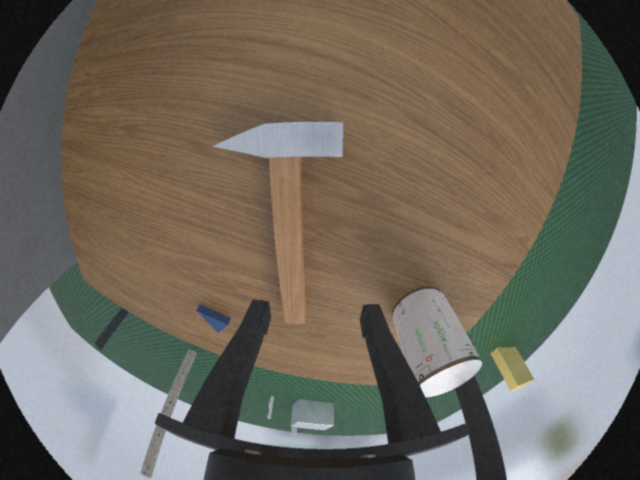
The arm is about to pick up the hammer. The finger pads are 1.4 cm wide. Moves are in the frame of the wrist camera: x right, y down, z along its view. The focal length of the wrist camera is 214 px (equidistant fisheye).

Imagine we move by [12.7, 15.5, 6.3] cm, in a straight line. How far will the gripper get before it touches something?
About 9.6 cm

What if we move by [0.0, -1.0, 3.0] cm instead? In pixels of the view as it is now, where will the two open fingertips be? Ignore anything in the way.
[278, 283] and [354, 286]

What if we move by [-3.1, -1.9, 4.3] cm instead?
[244, 268] and [312, 272]
